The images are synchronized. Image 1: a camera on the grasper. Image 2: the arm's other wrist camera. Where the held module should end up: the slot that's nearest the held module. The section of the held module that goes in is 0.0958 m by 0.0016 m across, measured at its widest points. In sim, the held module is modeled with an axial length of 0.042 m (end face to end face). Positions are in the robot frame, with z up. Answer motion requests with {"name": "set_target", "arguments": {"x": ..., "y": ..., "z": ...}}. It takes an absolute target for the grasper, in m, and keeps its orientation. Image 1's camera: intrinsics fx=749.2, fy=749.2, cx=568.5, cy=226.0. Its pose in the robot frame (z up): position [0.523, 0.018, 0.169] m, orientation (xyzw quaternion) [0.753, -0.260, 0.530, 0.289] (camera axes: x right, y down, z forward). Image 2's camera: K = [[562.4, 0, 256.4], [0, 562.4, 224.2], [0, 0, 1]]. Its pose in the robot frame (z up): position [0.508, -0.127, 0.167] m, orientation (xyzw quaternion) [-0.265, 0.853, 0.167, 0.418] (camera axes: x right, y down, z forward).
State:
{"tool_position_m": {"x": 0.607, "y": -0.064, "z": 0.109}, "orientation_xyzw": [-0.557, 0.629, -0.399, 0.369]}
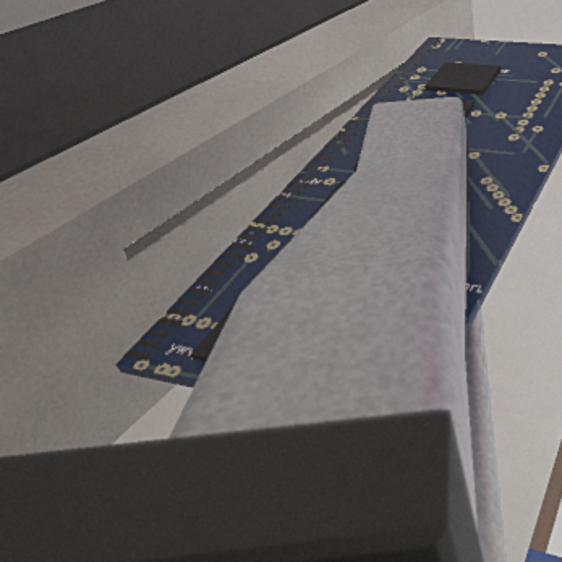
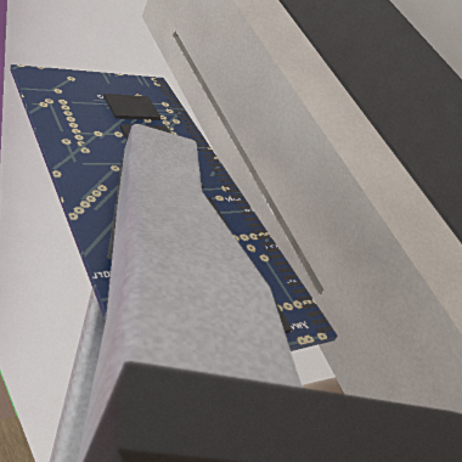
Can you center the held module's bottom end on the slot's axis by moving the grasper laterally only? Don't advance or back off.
{"name": "set_target", "arguments": {"x": 0.621, "y": -0.068, "z": 0.109}}
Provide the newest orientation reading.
[-0.557, 0.629, -0.399, 0.369]
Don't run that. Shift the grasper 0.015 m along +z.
{"name": "set_target", "arguments": {"x": 0.607, "y": -0.064, "z": 0.124}}
